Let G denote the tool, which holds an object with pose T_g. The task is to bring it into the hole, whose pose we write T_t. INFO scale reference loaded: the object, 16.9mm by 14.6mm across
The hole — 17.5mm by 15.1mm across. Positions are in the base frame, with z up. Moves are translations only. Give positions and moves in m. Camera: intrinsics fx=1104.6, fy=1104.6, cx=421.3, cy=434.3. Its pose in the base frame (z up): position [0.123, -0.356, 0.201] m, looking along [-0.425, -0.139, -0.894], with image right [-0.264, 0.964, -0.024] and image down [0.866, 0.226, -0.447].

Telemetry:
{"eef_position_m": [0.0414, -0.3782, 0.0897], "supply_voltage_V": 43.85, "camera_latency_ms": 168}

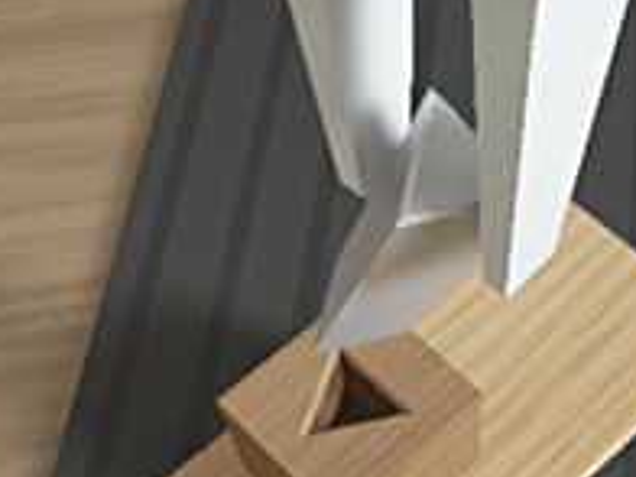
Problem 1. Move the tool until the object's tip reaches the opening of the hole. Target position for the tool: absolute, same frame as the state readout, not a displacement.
[0.0487, -0.3777, 0.0747]

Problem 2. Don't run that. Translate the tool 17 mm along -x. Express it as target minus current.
[-0.0170, 0.0000, 0.0000]

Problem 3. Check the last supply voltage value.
43.85 V
